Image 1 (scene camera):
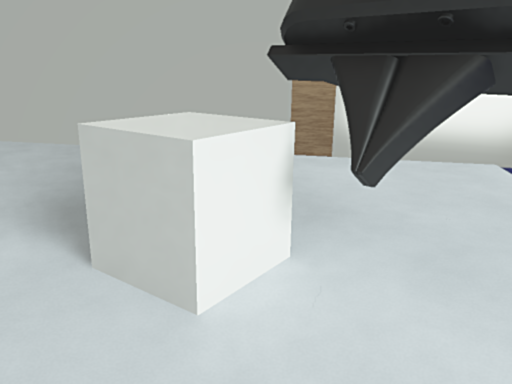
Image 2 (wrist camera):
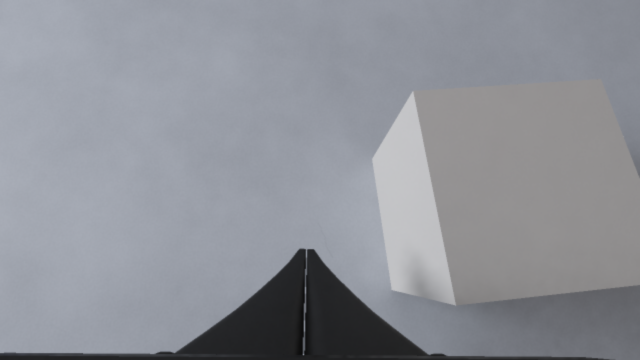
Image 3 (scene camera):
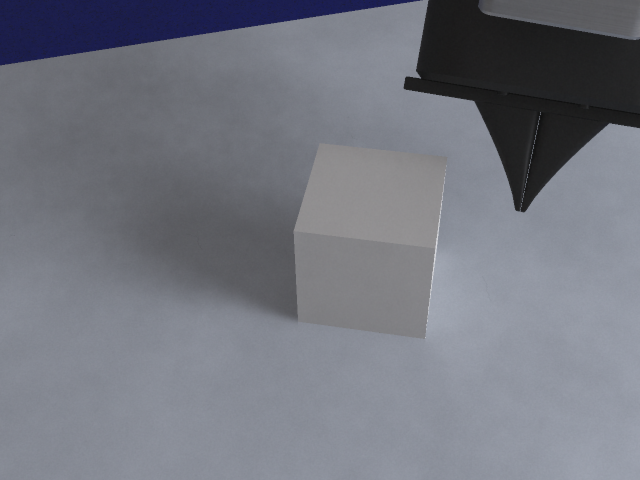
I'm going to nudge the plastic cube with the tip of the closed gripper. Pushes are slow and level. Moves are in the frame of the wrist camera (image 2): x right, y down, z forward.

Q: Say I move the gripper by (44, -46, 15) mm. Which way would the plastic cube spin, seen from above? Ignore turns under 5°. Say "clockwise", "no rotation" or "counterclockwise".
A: clockwise

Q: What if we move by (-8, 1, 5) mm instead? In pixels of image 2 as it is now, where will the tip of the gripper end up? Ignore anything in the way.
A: (282, 265)

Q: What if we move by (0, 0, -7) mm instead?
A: (305, 273)

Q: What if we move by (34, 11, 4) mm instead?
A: (417, 298)

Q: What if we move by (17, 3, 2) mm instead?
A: (362, 274)
